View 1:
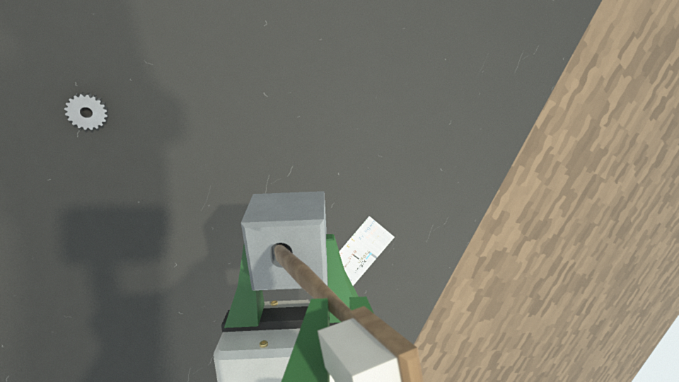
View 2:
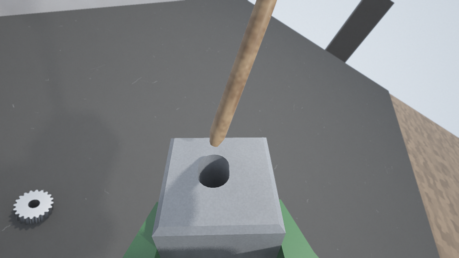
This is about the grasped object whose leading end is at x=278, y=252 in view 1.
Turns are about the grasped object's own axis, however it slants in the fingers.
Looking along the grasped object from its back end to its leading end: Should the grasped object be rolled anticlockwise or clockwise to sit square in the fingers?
clockwise
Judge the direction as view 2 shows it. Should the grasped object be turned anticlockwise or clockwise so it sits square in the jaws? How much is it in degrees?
clockwise, 9°
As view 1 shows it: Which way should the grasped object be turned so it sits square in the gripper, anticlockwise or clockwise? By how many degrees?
clockwise, 9°
